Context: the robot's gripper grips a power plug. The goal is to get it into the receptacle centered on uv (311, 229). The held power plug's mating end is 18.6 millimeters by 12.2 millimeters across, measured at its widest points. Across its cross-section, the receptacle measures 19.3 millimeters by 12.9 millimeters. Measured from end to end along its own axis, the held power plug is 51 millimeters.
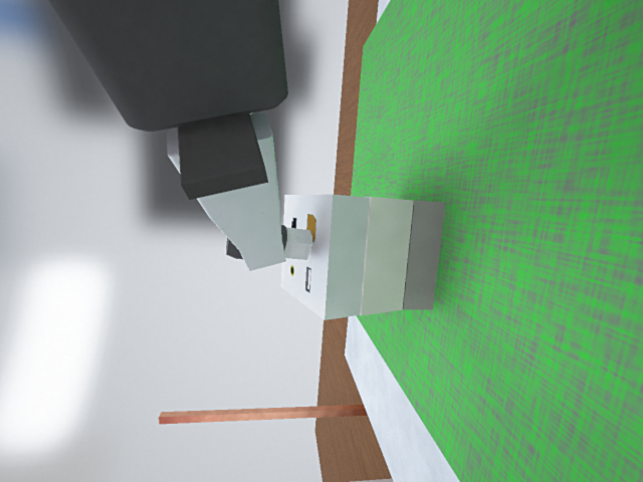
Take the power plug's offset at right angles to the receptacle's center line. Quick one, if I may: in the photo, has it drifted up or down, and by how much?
Down, 11.8 mm

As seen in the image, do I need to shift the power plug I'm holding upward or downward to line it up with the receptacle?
upward

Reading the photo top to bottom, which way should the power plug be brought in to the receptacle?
Toward the top

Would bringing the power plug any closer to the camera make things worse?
Yes

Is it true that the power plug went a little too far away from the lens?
No

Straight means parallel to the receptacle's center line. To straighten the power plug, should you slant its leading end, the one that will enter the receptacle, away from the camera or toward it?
away

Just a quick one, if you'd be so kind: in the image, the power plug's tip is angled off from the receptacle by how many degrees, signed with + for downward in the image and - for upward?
+6°

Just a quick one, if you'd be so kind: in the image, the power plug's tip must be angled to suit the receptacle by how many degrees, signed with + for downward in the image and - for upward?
-6°

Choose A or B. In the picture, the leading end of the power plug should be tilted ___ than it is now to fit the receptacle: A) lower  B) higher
B

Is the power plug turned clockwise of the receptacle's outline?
Yes.

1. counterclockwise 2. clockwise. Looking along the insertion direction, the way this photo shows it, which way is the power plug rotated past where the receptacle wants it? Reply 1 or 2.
2
